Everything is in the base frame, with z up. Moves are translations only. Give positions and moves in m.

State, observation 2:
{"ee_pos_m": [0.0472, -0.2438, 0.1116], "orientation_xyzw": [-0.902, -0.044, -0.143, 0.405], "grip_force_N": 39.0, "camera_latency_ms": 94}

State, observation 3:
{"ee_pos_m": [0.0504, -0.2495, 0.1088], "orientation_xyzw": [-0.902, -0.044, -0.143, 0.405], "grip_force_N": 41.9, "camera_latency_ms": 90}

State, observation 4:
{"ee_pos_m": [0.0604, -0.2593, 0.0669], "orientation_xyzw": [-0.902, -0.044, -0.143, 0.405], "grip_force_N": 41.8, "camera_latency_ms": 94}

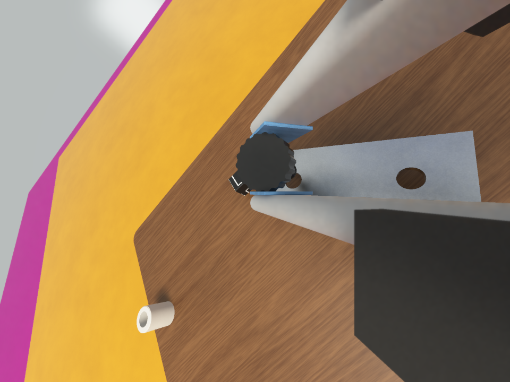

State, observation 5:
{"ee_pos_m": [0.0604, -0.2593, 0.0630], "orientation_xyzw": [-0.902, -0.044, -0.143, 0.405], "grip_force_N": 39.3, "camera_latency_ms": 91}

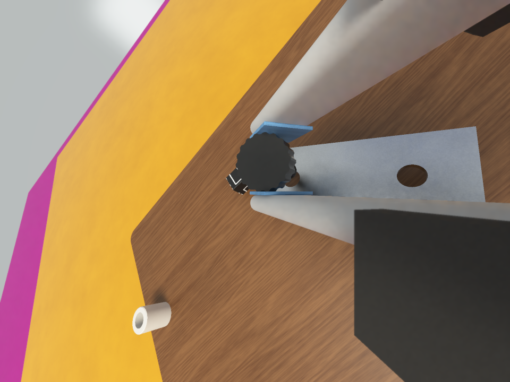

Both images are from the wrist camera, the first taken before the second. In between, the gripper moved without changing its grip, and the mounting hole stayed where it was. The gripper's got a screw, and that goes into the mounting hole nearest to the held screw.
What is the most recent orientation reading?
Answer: [-0.902, -0.044, -0.143, 0.405]

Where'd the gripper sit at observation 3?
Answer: [0.0504, -0.2495, 0.1088]
